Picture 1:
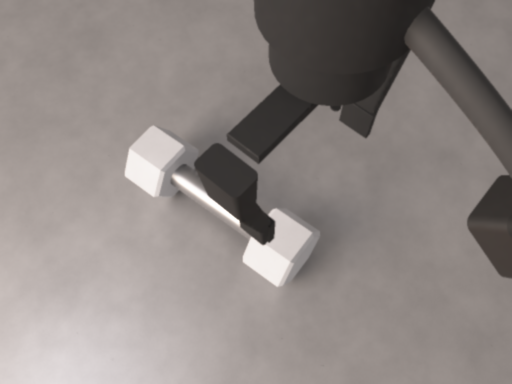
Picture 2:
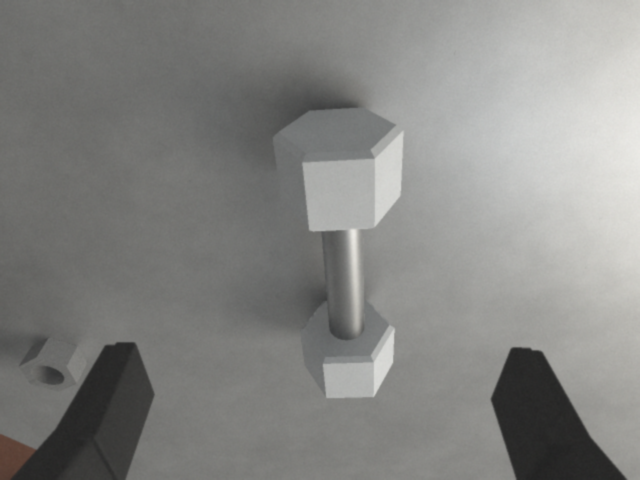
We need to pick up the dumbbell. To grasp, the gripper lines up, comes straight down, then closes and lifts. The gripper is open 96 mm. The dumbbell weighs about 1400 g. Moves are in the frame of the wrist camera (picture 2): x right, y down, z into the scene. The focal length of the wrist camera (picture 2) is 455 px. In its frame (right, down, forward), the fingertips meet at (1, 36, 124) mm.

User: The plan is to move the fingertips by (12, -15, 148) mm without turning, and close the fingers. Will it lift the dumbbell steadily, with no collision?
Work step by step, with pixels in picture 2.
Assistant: Open fingertips: (261, 274) and (422, 276)
Their height above the table: 36 mm
Way in: clear.
The fingers overlap it by 4 mm from their tips.
They meet a corner or a slope.
That's too steep for friction to hold.
Answer: No.

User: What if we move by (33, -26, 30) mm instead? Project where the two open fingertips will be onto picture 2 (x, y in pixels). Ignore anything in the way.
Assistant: (277, 266) and (560, 269)

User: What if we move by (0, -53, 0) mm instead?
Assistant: (146, 177) and (499, 180)
